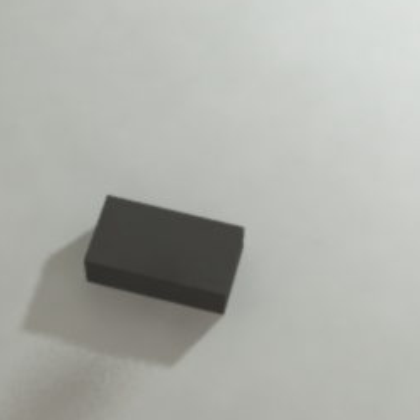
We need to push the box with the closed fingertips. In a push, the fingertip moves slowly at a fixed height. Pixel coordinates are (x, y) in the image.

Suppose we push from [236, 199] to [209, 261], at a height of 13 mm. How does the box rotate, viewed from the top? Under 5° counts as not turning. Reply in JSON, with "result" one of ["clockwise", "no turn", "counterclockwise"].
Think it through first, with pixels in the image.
In the image, it goes mostly down.
The center of mass is at [165, 254].
The push's line passes right of the center of mass.
Pushing down, right of the center of mass, turns it clockwise.
Answer: {"result": "clockwise"}
